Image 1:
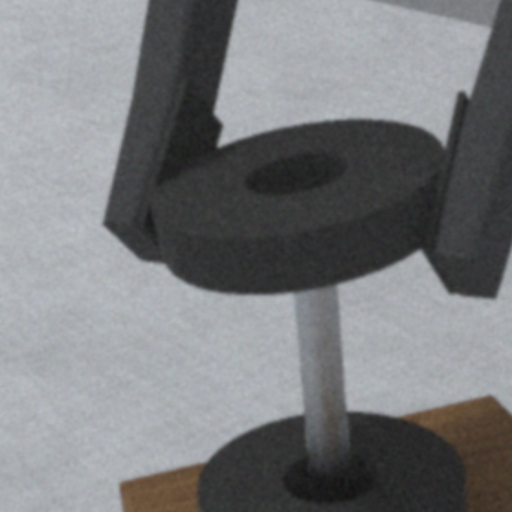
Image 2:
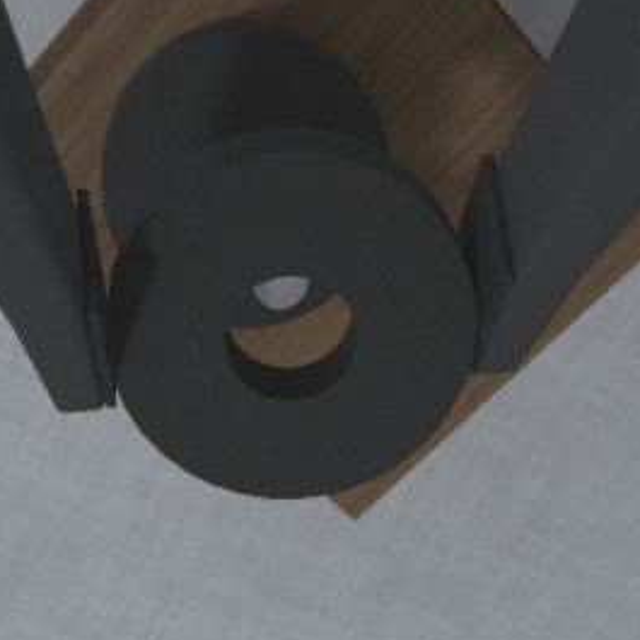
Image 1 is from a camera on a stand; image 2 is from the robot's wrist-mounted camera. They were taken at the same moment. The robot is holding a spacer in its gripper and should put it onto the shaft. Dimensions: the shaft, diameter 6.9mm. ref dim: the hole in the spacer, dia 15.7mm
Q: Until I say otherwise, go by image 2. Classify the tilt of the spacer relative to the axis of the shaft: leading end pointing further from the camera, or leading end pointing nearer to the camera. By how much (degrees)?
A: Nearer, 2.3°

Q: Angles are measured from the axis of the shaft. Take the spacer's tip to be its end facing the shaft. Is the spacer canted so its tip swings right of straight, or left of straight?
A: Right

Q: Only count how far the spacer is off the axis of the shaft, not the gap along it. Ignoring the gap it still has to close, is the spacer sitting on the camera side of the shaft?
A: No
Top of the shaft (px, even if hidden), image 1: x=311, y=236
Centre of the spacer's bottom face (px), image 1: x=307, y=227
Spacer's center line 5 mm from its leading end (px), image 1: x=301, y=197
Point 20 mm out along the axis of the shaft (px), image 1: x=301, y=111
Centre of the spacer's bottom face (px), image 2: x=288, y=309
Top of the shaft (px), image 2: x=280, y=282
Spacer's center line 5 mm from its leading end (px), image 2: x=289, y=326
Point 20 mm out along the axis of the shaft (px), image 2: x=301, y=341
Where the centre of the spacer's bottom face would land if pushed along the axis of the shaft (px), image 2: x=285, y=301
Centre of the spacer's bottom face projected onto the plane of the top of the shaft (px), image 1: x=308, y=243
